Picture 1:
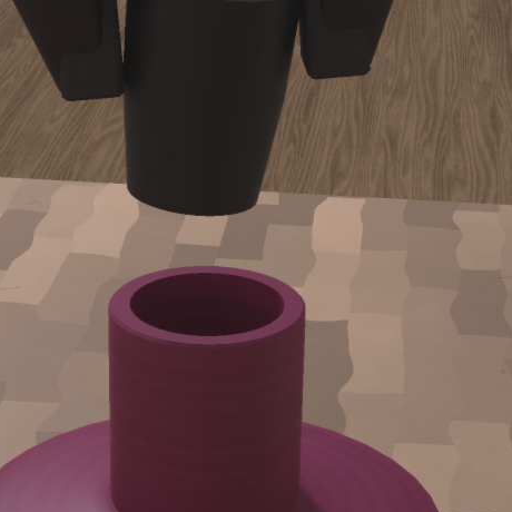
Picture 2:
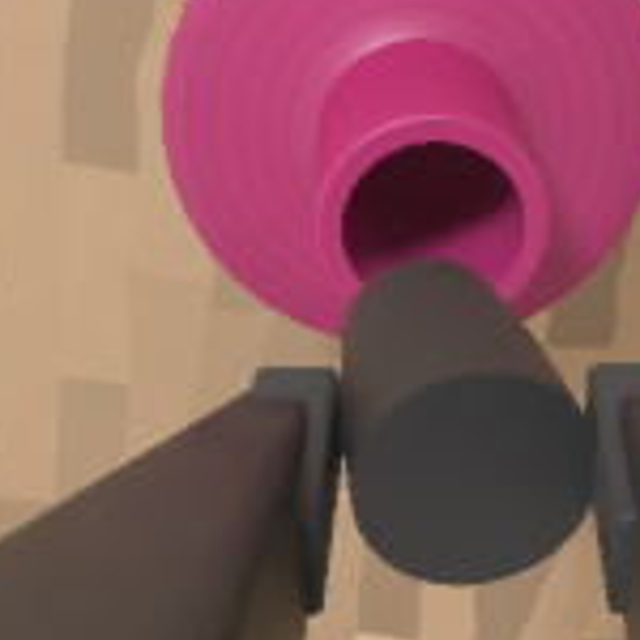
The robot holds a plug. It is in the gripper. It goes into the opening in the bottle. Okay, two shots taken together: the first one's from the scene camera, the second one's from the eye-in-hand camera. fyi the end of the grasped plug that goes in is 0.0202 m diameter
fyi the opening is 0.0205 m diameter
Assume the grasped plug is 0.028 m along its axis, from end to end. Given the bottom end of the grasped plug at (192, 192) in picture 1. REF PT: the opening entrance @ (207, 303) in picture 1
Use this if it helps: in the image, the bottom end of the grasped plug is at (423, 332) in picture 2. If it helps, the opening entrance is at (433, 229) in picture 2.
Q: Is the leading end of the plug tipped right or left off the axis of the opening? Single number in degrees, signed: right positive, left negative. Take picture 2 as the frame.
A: -6

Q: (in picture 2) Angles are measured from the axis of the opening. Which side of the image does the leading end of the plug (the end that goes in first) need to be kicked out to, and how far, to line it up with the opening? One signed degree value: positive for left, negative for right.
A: -6°

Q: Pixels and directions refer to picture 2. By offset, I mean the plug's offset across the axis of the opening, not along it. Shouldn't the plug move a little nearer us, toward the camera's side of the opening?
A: Yes

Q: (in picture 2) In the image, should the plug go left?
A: No

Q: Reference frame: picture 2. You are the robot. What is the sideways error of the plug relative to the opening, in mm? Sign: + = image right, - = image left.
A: -2.7 mm

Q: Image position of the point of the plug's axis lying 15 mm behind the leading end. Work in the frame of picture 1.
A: (204, 78)

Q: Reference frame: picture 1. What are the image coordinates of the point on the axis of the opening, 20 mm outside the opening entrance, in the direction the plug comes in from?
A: (208, 160)

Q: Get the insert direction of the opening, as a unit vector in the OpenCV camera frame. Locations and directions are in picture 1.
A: [-0.01, 0.91, 0.41]

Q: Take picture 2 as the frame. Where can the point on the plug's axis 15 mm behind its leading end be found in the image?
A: (449, 407)

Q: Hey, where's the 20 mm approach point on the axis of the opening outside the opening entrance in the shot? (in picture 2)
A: (448, 312)

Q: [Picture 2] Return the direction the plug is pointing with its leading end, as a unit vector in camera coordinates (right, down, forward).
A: [-0.16, -0.49, 0.86]

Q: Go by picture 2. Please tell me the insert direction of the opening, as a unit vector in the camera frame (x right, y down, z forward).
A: [-0.07, -0.50, 0.86]

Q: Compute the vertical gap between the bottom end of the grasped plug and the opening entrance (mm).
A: 17.1

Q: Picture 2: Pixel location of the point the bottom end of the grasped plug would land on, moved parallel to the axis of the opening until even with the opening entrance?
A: (413, 260)

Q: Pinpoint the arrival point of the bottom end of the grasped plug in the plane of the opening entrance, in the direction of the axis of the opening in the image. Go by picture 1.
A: (191, 315)

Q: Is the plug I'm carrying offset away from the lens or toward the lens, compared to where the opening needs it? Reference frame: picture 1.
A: It's offset toward the lens.

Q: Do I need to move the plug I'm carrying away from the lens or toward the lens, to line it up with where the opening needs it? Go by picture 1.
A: I need to move it away from the lens.
